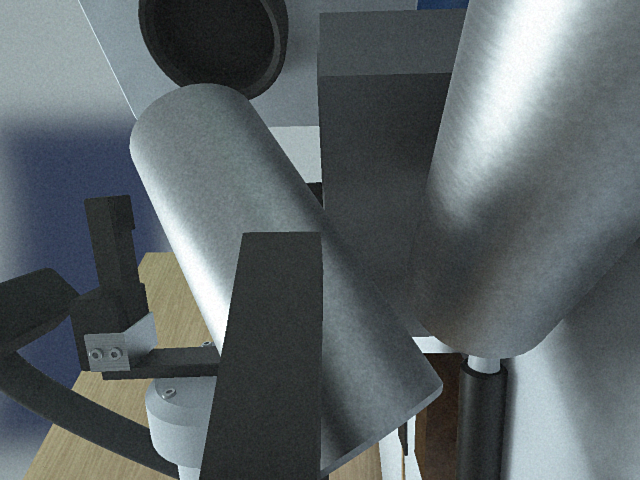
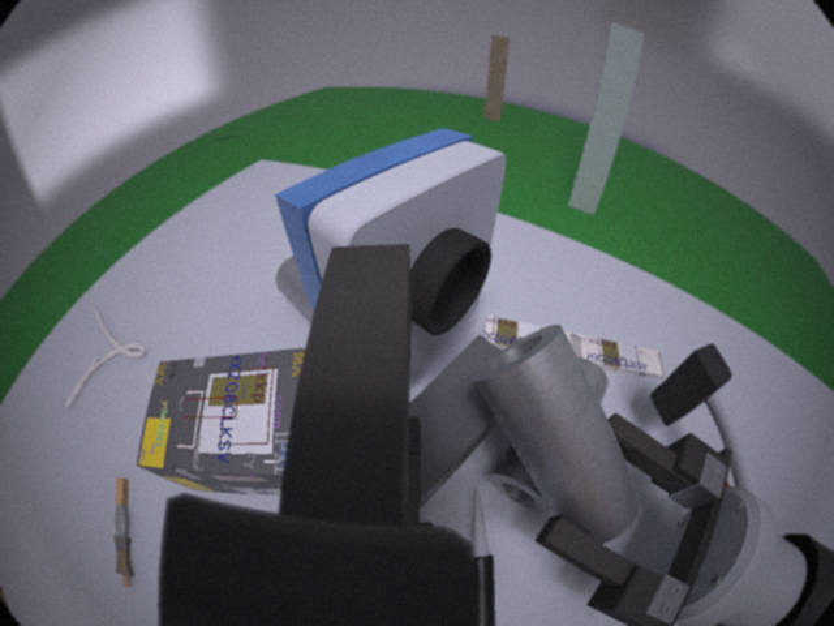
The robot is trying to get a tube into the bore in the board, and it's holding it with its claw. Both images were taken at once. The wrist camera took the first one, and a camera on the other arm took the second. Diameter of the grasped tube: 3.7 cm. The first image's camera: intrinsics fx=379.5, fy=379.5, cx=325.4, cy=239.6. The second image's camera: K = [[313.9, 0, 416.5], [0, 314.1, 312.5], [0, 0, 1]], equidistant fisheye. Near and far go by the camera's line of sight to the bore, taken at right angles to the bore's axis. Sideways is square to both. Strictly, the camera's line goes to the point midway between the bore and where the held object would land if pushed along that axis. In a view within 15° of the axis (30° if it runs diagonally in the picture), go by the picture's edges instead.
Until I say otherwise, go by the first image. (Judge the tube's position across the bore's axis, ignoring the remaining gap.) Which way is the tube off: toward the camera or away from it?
Away from the camera, 12.3 mm.
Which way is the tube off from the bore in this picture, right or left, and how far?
Right, 4.9 mm
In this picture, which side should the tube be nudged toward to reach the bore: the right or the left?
It should be nudged toward the left.
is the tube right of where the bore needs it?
yes
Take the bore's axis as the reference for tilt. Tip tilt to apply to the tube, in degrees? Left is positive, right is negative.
-31°
